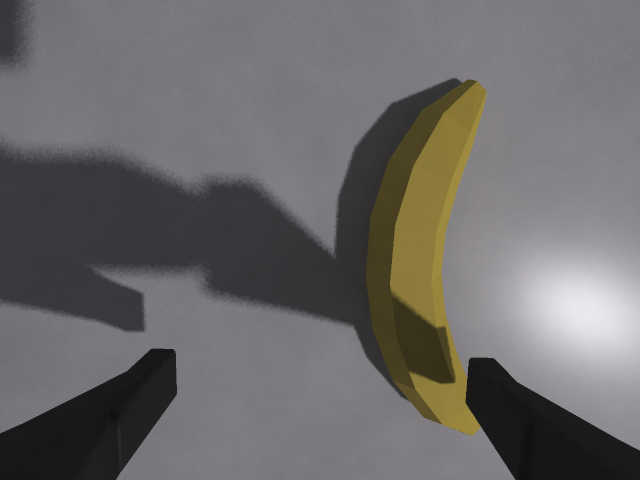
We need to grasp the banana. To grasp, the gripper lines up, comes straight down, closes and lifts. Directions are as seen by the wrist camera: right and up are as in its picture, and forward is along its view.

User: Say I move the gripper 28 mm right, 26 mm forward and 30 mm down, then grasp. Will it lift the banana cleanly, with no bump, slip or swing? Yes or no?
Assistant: No
